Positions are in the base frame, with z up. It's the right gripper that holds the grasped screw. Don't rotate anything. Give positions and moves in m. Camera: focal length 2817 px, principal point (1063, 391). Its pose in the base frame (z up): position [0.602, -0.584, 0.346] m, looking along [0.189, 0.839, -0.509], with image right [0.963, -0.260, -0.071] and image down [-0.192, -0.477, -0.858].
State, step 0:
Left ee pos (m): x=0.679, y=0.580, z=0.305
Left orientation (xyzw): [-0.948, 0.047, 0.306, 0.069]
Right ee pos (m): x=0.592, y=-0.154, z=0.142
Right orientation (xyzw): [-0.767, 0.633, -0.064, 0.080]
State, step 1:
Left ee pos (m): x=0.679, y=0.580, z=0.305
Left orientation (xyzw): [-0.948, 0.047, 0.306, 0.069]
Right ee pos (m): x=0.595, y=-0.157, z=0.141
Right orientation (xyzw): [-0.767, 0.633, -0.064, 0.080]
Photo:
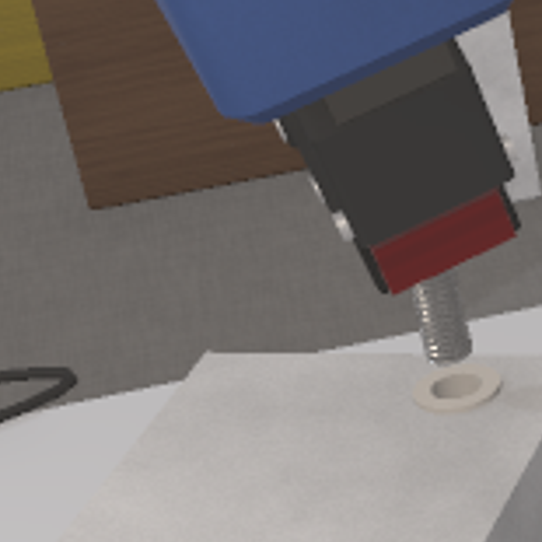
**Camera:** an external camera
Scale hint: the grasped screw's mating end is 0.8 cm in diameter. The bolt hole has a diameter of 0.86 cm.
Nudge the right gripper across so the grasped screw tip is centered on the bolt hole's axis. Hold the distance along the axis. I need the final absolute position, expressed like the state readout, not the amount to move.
x=0.595, y=-0.157, z=0.141

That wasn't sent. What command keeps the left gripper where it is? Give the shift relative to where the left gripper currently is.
x=0.000, y=0.000, z=0.000
